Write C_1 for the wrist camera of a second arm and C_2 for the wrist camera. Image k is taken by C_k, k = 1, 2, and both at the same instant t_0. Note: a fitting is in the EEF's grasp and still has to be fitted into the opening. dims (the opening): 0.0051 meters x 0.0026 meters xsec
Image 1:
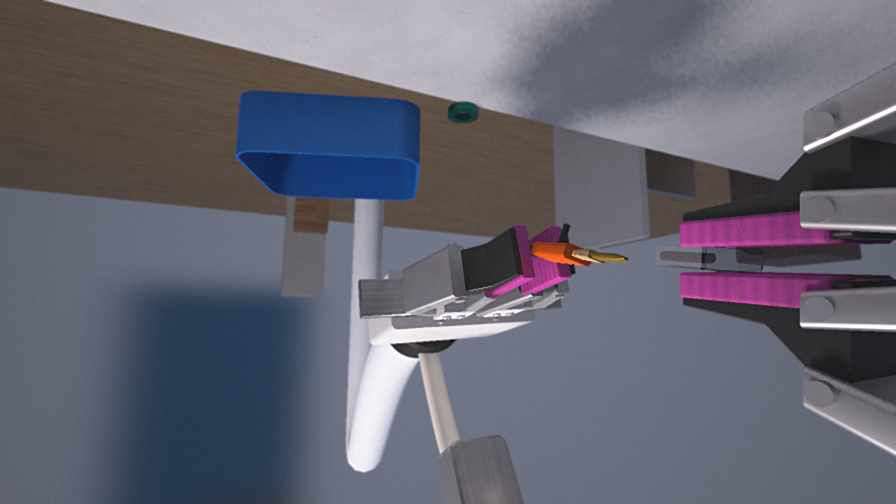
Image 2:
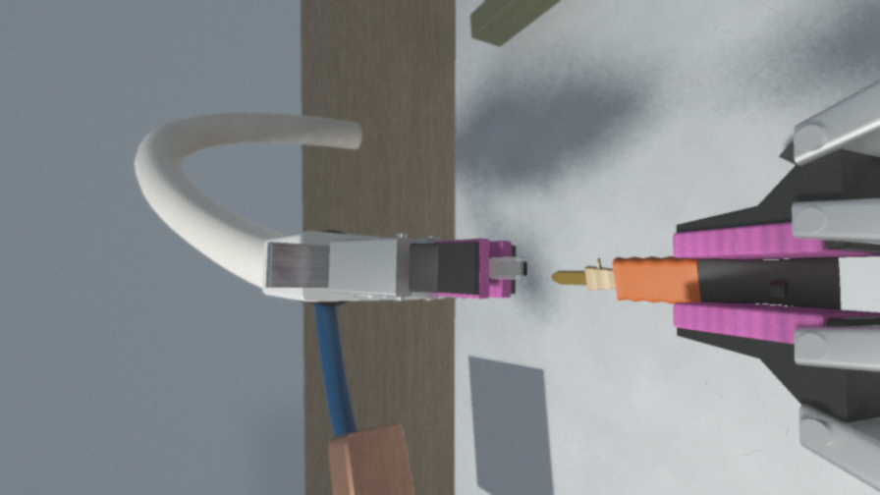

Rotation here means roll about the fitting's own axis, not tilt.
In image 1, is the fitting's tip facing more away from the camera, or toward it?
toward

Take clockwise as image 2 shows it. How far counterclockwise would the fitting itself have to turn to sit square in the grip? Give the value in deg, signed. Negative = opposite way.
-17
